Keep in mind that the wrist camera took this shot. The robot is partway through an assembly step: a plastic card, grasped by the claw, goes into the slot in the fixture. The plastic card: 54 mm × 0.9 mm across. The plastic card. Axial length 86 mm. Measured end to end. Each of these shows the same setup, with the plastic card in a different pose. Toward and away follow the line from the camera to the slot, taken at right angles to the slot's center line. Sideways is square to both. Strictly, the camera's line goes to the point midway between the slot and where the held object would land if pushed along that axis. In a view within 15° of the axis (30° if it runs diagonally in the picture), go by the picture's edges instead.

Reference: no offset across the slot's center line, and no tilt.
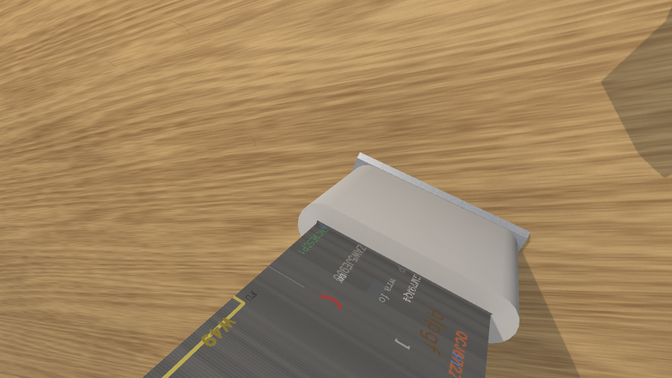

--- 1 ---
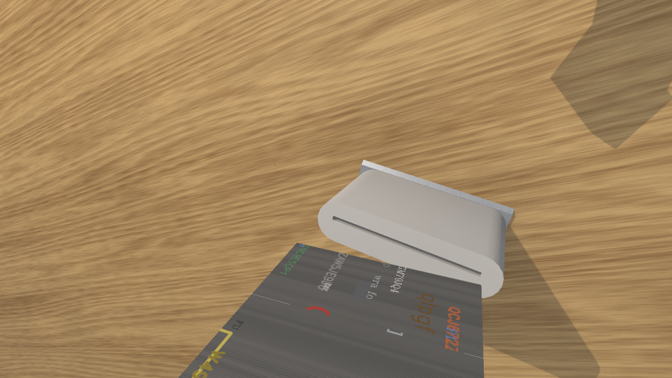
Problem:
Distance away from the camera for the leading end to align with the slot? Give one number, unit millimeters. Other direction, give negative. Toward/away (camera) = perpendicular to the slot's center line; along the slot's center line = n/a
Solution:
6.2

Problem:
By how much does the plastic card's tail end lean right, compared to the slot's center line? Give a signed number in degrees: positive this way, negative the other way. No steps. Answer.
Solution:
4.9

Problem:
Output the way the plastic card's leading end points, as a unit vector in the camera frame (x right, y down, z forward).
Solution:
[0.32, -0.34, 0.88]

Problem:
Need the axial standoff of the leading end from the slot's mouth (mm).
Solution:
25.3 mm

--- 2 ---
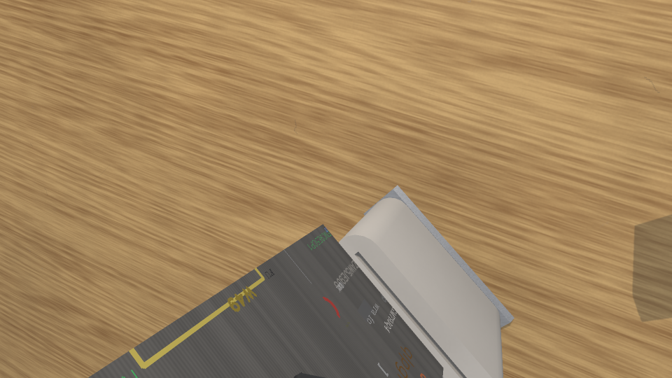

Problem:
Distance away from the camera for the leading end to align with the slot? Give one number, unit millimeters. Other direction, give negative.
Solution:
5.2

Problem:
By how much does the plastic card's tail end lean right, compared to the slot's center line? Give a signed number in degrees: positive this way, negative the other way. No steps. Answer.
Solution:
1.1

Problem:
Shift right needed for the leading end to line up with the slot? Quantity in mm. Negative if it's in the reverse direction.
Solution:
12.7

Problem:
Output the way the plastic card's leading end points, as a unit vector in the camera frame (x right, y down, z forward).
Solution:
[0.31, -0.14, 0.94]

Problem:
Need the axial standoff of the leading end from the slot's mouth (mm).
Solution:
2.4 mm

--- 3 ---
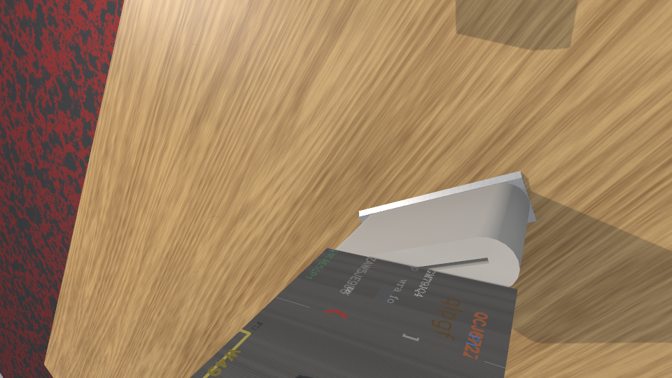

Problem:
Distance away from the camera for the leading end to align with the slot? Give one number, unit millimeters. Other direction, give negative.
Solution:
9.3

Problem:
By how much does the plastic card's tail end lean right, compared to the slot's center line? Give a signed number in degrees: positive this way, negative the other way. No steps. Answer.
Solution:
0.0

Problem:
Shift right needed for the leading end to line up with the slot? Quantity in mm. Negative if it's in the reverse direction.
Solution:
-2.4

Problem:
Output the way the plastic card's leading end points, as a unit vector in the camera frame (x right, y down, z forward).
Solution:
[0.47, -0.34, 0.81]

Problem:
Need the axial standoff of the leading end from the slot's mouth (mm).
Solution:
6.5 mm

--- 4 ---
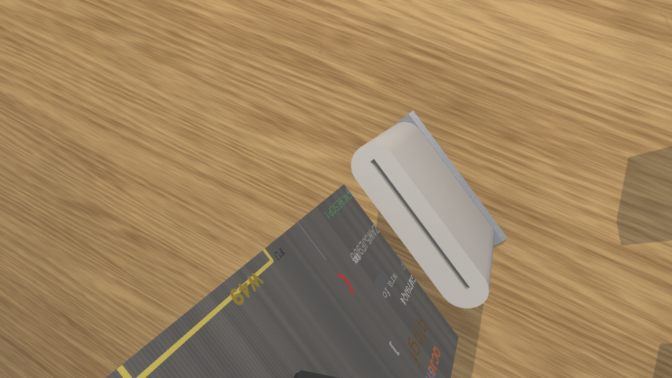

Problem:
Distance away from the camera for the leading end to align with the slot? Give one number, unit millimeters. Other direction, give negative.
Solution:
-0.1

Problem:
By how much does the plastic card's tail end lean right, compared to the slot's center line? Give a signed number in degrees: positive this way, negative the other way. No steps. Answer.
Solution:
0.1

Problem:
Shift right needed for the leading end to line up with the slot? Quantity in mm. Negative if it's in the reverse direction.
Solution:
0.1

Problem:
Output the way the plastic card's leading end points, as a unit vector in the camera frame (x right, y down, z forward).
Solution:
[0.40, -0.32, 0.86]

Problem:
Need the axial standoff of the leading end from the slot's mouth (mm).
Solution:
25.7 mm

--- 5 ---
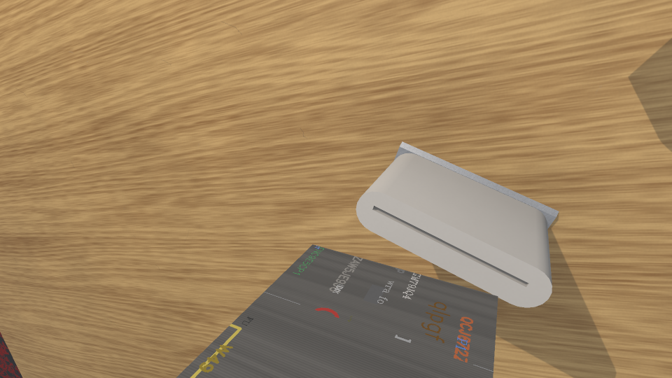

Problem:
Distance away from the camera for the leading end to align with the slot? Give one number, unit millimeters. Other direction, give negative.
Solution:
1.2

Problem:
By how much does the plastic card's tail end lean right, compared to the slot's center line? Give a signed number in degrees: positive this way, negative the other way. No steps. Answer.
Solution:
0.1

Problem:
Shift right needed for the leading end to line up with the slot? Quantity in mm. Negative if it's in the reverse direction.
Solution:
10.4

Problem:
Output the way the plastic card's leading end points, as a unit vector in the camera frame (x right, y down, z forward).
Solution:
[0.40, -0.32, 0.86]

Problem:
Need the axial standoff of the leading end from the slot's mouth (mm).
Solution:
24.7 mm

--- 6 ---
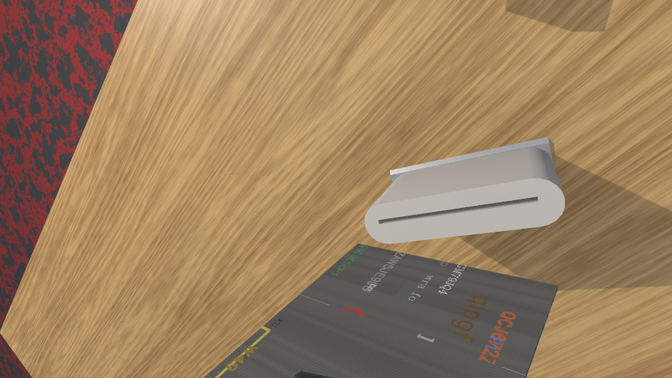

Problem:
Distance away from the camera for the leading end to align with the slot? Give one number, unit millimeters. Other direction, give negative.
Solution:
1.3

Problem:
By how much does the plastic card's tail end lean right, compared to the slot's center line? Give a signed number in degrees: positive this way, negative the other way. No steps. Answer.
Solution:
-12.2

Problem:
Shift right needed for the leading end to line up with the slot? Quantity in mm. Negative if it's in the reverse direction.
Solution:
-2.4

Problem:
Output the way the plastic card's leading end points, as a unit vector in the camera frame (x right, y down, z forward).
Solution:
[0.61, -0.39, 0.69]

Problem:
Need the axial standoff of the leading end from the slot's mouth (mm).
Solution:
36.5 mm

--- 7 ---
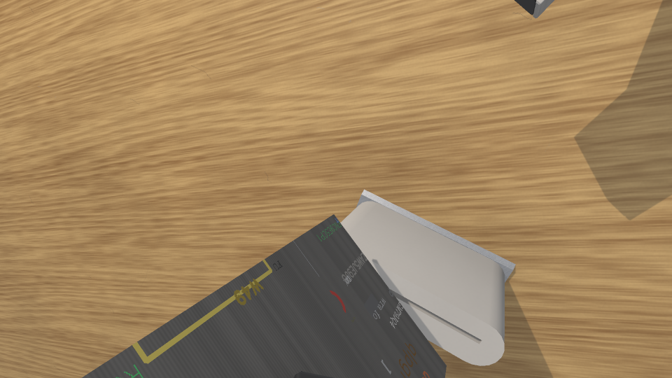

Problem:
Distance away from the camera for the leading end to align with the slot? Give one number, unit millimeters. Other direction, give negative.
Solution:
9.1

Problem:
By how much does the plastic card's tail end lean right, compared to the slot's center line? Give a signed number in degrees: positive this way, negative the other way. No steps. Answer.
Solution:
0.0

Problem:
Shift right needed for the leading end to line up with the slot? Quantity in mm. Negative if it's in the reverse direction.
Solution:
4.4

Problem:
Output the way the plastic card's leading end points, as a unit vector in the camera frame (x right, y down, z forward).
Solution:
[0.35, -0.17, 0.92]

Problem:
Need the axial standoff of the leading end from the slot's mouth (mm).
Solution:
12.0 mm
